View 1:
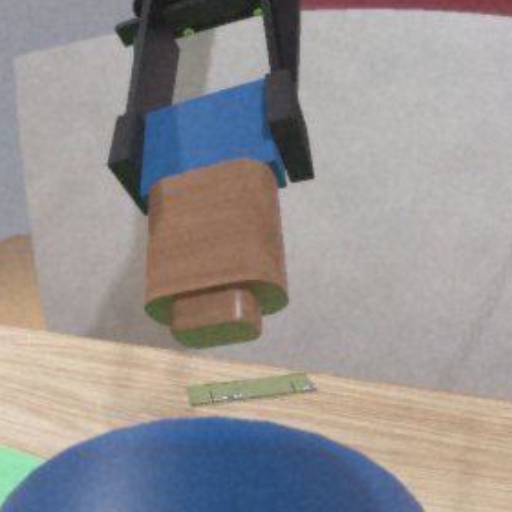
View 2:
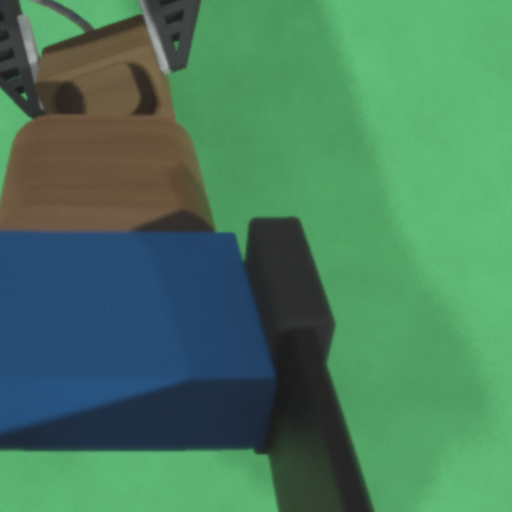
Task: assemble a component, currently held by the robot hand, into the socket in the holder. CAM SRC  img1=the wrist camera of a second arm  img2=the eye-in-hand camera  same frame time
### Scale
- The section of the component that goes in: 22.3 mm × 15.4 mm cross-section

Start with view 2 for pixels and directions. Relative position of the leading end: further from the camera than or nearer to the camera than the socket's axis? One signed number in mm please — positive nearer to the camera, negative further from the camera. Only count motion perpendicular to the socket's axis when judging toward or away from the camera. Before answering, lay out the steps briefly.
View 2: leading end at (102, 147), socket at (105, 103)
View 1: leading end at (216, 335), socket at (215, 441)
Let g be the gap along the axis, d the offset away from view 2's camera, and s the offset to the right in view 2
s ≈ -0.7 mm
In view 2 it looks 9.3 mm out along the axis: 0.42 g + 0.91 d = 9.3
In view 1 it looks 26.6 mm out along the axis: 0.97 g - 0.21 d - 0.08 s = 26.6
Solving: g = 26.9 mm, d = -2.2 mm
So: +2.2
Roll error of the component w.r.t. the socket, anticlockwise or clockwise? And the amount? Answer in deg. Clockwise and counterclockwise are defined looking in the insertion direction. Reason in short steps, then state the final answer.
Across its leading end, its midline runs from (52, 147) to (152, 148)
Matched to the socket, that would run from (56, 163) to (149, 131)
So it's rolled about 21° clockwise
So: clockwise, 21°
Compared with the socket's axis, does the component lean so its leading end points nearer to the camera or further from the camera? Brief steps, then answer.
If it were straight, the component would be seen about 28° from end-on
It's seen about 25° from end-on
Its rear end leans 28 - 25 = 3° nearer to the camera, so its leading end points further from the camera
So: further
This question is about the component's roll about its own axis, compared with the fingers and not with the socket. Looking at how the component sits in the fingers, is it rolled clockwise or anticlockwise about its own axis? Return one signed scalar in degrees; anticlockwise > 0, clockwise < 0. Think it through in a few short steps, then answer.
Across its leading end, its midline runs from (52, 147) to (152, 148)
Square in the fingers, that would run from (52, 148) to (152, 146)
So it's rolled about 2° clockwise
So: -2
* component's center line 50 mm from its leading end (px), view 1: (212, 179)
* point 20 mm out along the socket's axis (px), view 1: (216, 364)
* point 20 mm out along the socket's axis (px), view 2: (105, 142)
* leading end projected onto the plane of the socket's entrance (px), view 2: (102, 95)
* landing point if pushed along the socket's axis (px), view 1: (214, 439)
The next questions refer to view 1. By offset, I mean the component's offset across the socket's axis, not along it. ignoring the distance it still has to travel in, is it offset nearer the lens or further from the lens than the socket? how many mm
nearer the lens, 2.4 mm
